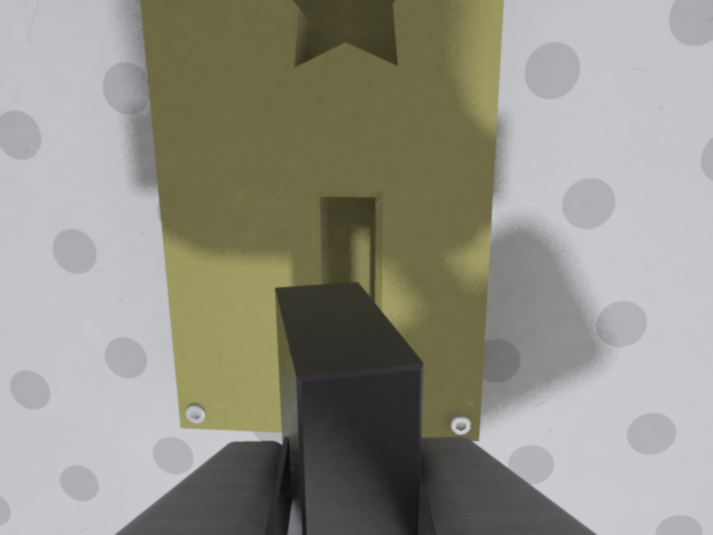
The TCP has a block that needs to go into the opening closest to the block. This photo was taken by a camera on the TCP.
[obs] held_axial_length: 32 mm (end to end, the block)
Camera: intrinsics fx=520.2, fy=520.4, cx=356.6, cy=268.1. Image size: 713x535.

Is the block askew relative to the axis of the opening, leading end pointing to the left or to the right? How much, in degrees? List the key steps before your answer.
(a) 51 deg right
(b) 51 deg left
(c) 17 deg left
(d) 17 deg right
Leading end at (319, 404)
20 mm back along its center line: (342, 478)
If it were straight, that would be at (296, 478)
The difference has a component of 43.3 px to the right
At about 7.47 px/mm, that's 43.3 / 7.47 = 5.8 mm
Its tail end leans asin(5.8 / 20) = 17° that way, so its leading end points to the left
So: c
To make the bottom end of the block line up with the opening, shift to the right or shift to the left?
left
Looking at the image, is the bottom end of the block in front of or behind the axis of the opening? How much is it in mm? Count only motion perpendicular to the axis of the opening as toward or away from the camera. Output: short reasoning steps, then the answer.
Leading end at (319, 404), opening at (347, 280)
Gap along the axis ≈ 53.8 mm
Pushed straight in, it lands at (351, 307)
Its miss has a component of 24.2 px away from the viewer
Scale that way ≈ 3.55 px/mm
Offset = 24.2 / 3.55 = 6.8 mm
So: 6.8 mm behind
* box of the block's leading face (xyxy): [277, 284, 356, 515]
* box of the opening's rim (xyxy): [318, 197, 375, 358]
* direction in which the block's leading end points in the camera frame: [-0.22, -0.25, 0.94]
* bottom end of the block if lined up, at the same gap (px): (313, 363)
